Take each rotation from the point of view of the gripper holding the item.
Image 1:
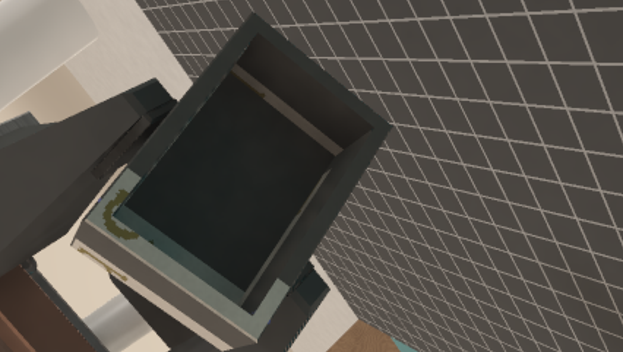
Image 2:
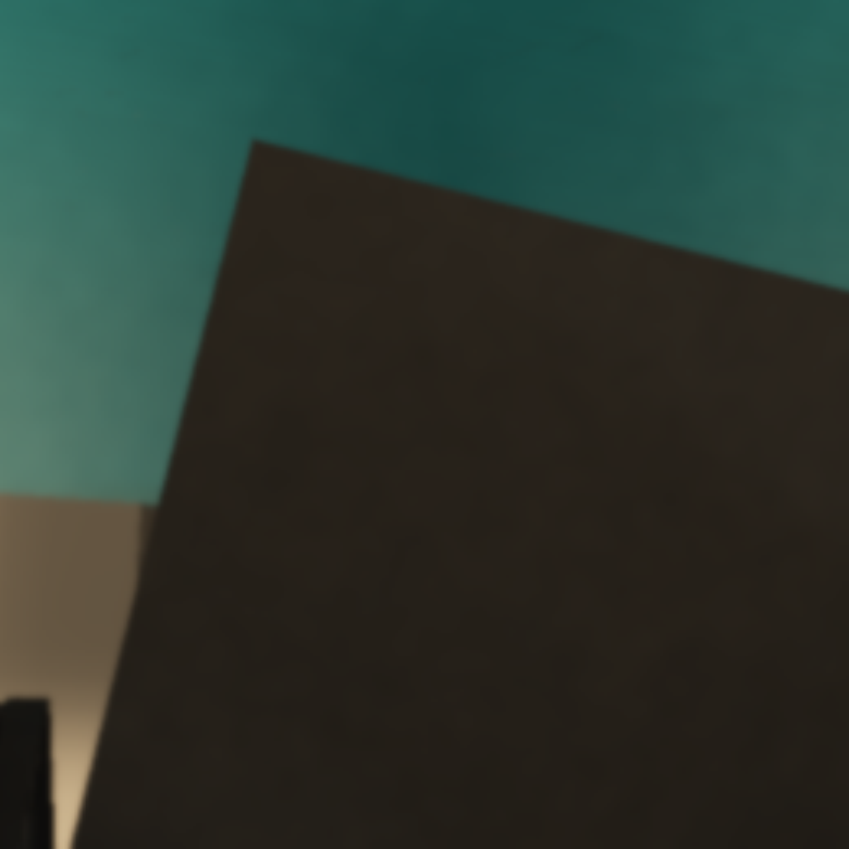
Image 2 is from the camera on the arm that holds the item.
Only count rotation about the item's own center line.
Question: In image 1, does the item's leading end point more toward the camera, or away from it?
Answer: Toward
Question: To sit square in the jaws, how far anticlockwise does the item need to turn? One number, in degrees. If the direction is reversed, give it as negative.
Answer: 14
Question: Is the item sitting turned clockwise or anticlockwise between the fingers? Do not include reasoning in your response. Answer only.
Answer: Clockwise
